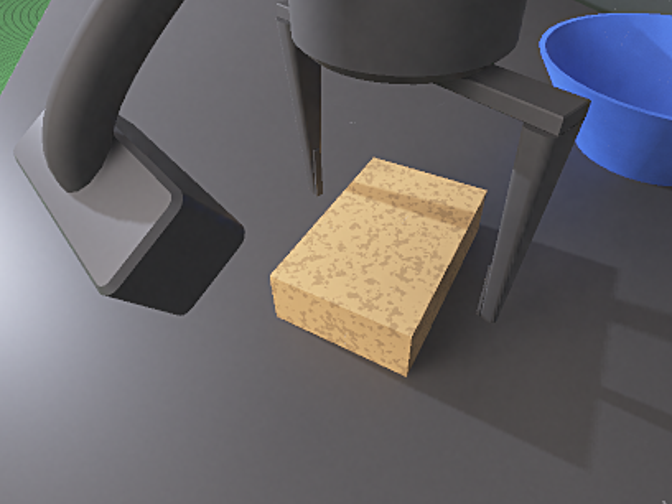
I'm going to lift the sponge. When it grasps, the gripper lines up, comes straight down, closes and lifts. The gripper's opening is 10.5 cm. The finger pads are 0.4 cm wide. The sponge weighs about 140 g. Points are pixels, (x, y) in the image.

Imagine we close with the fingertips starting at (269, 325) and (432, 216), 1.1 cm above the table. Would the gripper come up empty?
Yes
